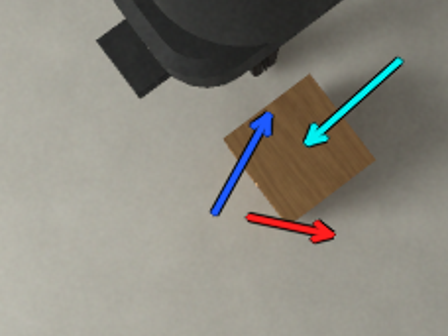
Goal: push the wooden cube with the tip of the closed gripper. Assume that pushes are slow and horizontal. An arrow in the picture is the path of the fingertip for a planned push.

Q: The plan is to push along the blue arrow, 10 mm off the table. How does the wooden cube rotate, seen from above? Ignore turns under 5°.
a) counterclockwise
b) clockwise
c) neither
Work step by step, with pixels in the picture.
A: The push goes from (214, 212) to (268, 115).
In the picture, it goes mostly up.
The center of mass is at (297, 154).
The push's line passes left of the center of mass.
Pushing up, left of the center of mass, turns it clockwise.
Answer: b
